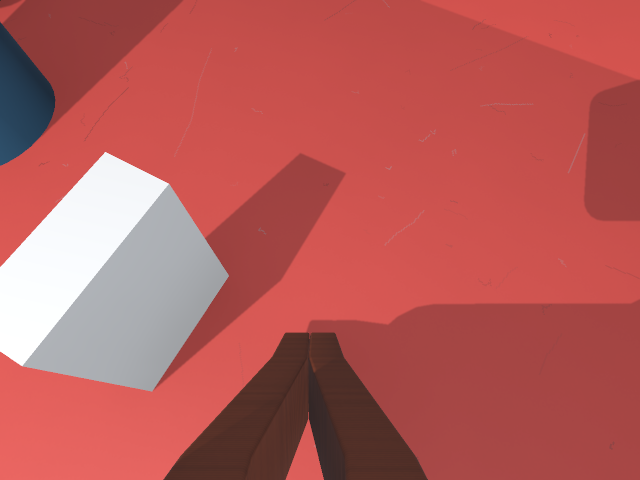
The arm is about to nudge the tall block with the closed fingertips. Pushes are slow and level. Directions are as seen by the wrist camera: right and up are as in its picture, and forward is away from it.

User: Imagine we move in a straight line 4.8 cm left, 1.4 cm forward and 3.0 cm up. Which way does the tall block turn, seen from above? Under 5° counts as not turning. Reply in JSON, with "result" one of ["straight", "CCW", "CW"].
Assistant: {"result": "CCW"}

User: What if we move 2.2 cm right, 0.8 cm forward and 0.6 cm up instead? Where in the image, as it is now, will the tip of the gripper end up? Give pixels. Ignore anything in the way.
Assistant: (373, 337)

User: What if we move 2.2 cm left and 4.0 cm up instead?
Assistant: (243, 240)
